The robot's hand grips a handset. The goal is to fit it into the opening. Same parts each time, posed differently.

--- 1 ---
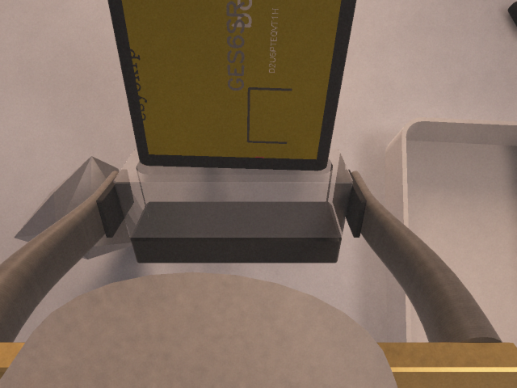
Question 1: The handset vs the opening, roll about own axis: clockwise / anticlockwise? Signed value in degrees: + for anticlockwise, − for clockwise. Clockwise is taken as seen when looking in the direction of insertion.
0.0
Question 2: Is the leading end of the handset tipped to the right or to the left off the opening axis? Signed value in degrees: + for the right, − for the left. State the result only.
-1.9
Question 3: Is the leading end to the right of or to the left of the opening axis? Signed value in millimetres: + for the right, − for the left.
-0.3
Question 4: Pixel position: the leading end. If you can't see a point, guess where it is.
(234, 162)

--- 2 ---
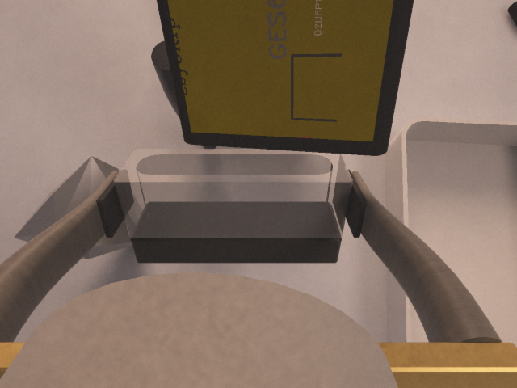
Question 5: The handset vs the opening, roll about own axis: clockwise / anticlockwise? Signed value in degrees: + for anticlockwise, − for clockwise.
-14.4
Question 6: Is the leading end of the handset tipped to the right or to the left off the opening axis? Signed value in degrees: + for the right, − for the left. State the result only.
3.3
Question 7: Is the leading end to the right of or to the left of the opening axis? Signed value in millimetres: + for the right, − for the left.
15.7
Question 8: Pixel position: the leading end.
(279, 144)

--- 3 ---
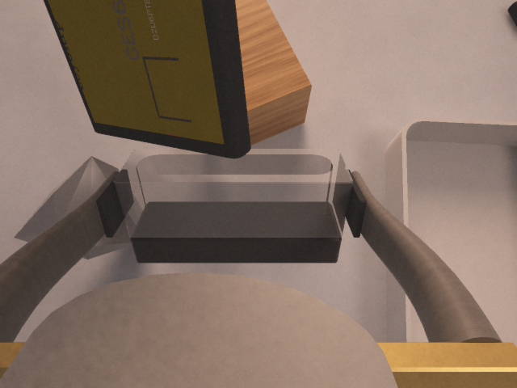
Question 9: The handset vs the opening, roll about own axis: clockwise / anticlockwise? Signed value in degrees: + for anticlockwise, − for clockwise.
-28.2
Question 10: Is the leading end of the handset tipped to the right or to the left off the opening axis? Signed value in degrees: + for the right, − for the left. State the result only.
4.8
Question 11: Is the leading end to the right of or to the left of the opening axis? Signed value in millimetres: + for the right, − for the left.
-23.7
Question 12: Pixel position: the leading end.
(165, 139)

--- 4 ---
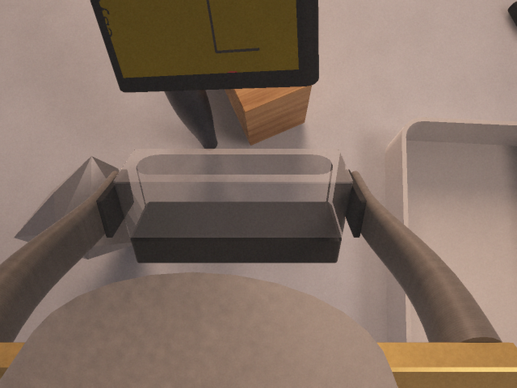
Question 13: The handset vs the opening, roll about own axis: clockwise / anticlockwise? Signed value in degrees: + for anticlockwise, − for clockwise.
-15.0
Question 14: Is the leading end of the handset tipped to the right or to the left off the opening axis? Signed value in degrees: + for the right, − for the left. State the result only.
6.1
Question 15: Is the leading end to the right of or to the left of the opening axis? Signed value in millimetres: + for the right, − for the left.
-5.8
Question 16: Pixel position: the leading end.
(213, 85)

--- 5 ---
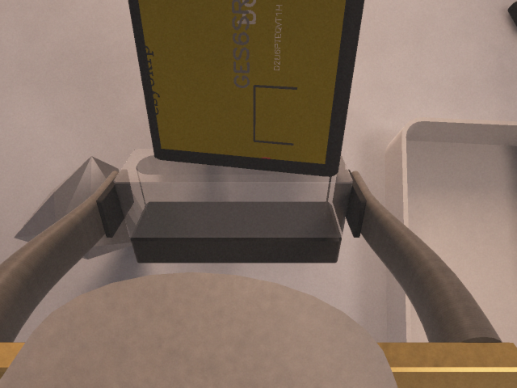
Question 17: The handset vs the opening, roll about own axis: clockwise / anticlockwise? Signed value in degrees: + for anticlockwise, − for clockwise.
-11.4
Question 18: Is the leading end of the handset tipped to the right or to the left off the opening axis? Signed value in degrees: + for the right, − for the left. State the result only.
-0.7
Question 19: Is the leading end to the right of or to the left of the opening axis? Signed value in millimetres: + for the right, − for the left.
3.1
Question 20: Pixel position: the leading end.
(243, 162)

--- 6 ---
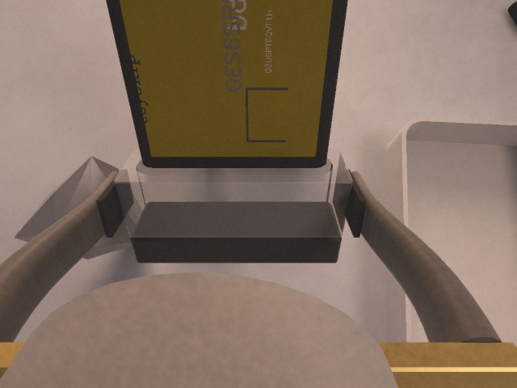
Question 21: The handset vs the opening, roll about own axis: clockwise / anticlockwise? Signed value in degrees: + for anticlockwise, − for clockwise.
0.0
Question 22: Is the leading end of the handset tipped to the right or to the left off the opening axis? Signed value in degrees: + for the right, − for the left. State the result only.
0.0
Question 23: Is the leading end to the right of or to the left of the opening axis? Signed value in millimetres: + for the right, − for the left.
0.0
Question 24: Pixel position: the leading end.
(234, 162)

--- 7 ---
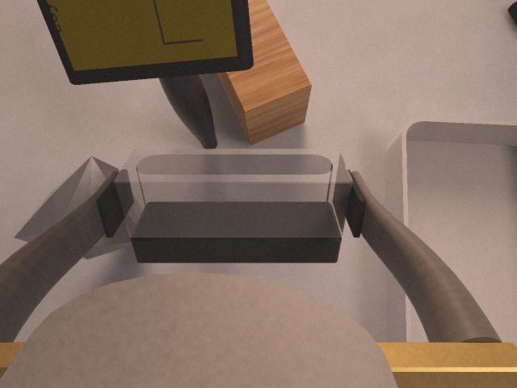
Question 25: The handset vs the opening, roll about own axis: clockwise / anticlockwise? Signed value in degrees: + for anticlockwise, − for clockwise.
-1.8
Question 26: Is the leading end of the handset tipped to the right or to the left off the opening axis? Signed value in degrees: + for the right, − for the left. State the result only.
5.1
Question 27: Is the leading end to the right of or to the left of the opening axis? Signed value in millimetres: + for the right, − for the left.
-23.0
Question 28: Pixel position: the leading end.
(161, 74)

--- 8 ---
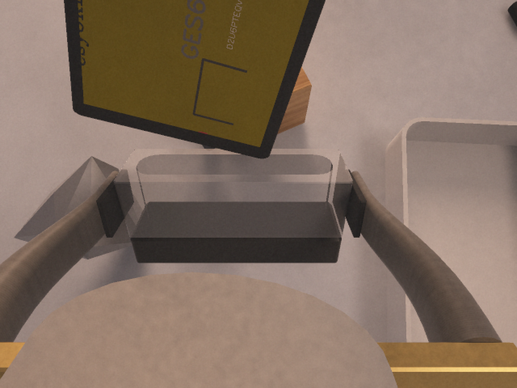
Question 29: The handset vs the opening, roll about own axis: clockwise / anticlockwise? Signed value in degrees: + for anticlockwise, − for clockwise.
0.1
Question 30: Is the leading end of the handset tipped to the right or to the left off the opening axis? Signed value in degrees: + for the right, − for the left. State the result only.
-14.6
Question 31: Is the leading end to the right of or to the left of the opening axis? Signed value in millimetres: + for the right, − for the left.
-19.5
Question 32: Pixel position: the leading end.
(176, 131)
